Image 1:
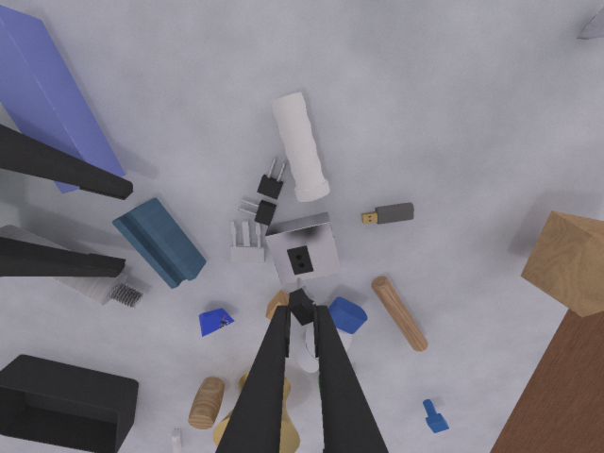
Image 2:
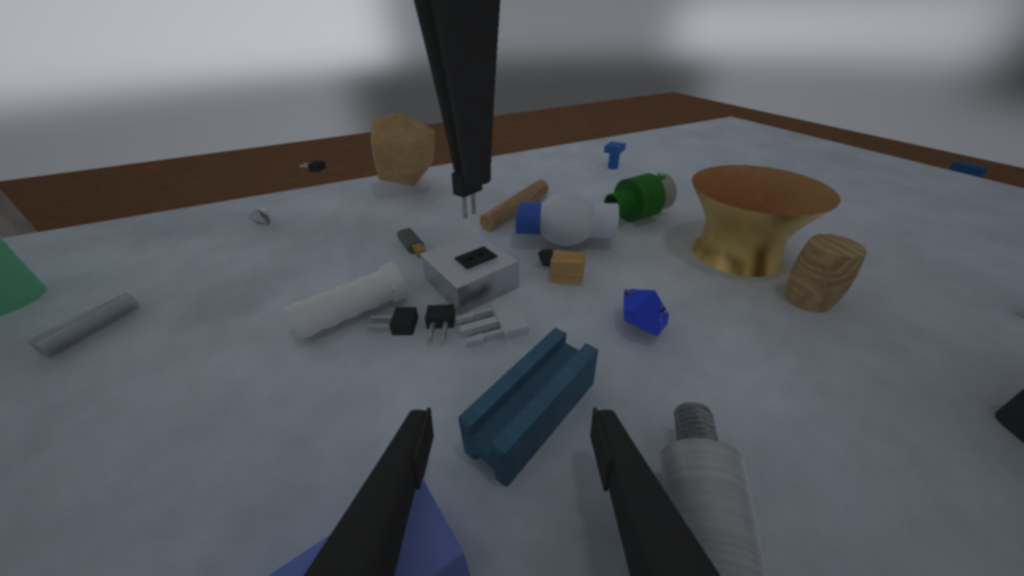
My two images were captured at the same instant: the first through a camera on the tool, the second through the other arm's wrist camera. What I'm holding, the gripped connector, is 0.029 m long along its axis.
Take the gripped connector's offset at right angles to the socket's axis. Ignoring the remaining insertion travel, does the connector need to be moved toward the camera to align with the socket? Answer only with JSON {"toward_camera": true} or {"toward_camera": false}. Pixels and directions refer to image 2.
{"toward_camera": true}

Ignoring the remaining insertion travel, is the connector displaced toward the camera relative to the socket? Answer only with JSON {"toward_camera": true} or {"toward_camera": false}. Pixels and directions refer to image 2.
{"toward_camera": false}

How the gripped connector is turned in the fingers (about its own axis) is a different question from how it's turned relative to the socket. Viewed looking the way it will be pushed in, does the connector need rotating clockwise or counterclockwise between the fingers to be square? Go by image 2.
clockwise

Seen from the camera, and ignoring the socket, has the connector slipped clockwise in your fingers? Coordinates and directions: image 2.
No

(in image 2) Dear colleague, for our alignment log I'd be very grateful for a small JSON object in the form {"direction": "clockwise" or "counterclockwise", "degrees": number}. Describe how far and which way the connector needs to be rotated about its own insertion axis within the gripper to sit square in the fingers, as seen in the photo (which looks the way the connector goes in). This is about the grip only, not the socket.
{"direction": "clockwise", "degrees": 28}

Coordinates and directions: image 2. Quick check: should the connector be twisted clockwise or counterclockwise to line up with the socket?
clockwise

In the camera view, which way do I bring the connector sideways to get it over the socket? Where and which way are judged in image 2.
To the right
